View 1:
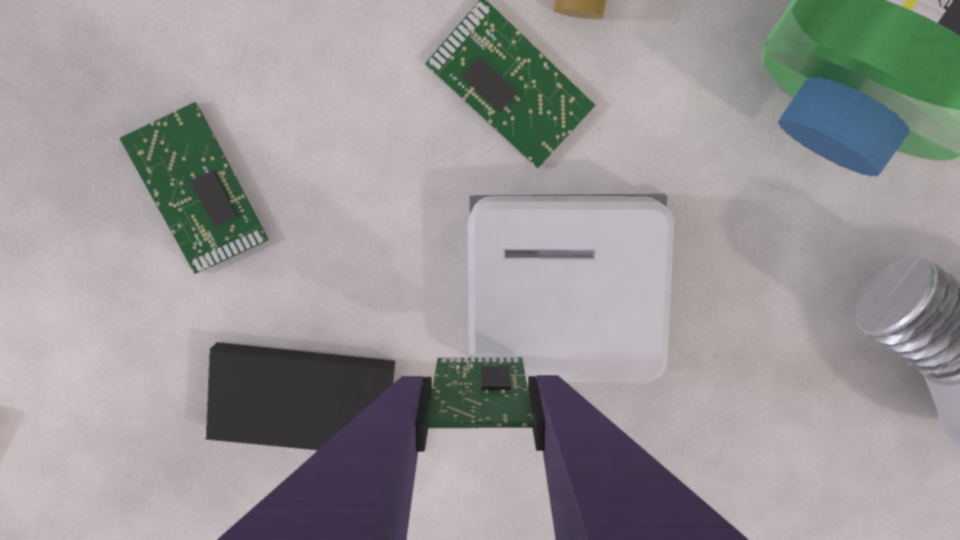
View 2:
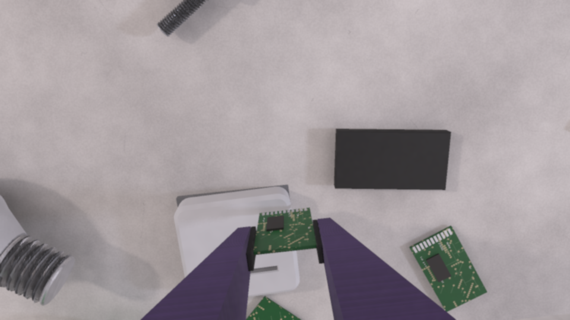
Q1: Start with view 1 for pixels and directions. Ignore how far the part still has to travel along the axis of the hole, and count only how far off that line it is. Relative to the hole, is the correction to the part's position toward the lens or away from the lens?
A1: Toward the lens

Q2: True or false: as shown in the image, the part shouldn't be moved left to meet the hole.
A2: True

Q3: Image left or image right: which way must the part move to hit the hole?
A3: Image right

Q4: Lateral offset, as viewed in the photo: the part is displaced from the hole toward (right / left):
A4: Left

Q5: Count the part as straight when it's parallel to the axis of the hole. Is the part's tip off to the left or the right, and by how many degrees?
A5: The left, 3°

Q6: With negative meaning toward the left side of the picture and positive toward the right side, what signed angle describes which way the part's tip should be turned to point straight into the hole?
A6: +3°
